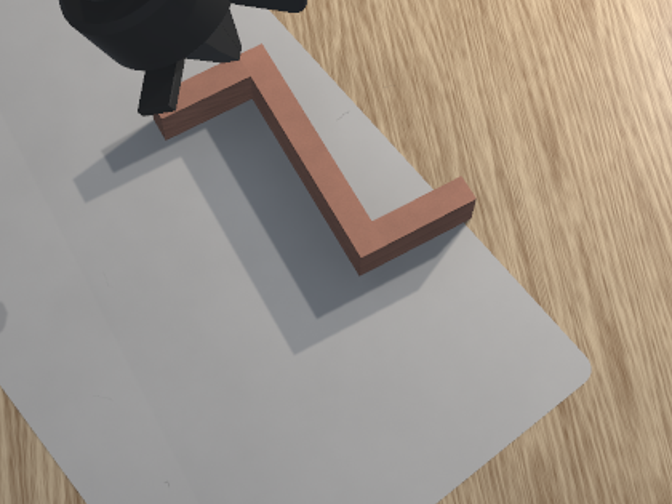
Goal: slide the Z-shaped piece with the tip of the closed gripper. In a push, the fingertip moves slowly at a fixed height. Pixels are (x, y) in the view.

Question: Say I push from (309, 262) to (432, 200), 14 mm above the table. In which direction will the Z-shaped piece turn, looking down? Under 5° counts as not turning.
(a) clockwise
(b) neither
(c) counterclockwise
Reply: c
